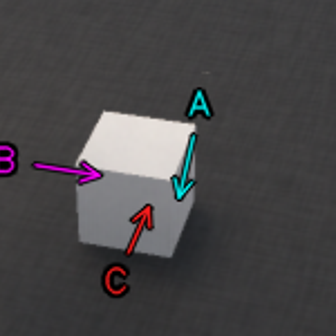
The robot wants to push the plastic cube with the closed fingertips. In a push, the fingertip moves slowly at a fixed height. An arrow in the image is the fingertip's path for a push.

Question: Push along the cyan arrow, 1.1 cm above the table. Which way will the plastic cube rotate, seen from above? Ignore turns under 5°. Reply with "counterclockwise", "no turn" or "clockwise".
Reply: clockwise

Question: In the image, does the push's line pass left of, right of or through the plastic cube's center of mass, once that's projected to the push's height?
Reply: Right of it

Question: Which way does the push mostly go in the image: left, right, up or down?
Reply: down

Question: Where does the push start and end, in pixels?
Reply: From (193, 135) to (179, 197)
